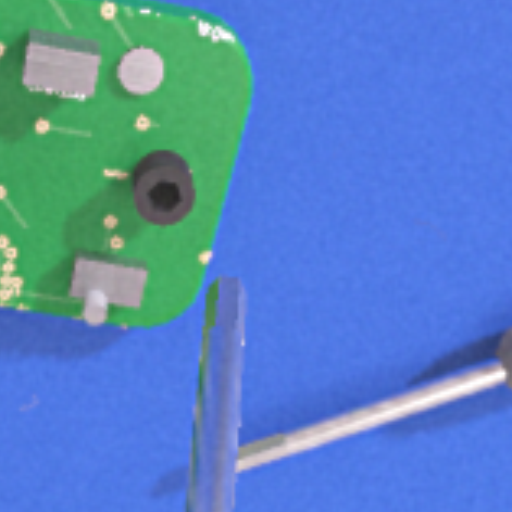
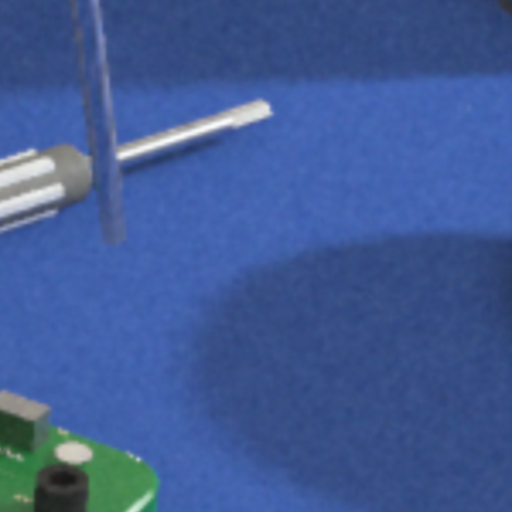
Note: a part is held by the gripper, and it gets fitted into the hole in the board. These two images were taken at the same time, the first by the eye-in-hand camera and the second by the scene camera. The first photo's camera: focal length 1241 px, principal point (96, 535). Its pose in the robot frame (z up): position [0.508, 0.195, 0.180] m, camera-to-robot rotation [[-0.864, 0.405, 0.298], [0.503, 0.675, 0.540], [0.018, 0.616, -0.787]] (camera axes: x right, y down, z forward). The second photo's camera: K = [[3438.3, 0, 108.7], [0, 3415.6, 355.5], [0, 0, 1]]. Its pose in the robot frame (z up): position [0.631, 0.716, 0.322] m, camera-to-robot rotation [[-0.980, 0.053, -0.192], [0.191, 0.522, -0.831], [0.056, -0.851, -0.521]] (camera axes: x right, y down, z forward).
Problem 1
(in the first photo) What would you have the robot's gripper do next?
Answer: Swing the part's tail end 9 degrees right and 4 degrees to the near side, pivoting on its tip. Roll it 4 degrees clockwise, as seen from its tail end. Shift the part 5.4 mm left and 6.0 mm to the far side. Then slide it straight in.

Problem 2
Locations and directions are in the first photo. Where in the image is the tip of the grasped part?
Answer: (226, 290)

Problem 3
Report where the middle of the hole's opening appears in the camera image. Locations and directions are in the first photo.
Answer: (164, 196)

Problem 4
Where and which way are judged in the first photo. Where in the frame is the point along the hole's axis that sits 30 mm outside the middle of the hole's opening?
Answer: (179, 296)

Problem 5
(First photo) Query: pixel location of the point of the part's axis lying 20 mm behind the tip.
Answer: (217, 401)

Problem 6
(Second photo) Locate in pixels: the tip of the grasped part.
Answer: (114, 239)

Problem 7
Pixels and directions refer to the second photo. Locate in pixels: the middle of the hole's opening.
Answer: (62, 478)

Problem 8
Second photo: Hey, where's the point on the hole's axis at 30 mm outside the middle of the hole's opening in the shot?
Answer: (71, 321)

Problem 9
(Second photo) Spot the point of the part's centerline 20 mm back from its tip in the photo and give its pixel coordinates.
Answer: (100, 130)

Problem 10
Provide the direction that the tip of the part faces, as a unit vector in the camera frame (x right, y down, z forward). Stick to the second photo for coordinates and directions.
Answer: [0.11, 0.82, 0.56]

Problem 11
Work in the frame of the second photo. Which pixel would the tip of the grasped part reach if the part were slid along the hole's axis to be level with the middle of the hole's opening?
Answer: (100, 462)

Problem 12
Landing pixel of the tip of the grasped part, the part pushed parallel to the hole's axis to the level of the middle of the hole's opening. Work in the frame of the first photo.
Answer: (195, 147)

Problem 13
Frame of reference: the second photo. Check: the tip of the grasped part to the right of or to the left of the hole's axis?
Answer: right

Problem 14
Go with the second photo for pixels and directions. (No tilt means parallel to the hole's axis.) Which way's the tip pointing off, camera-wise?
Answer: Away from the camera.

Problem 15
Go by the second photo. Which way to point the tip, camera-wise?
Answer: Toward the camera.
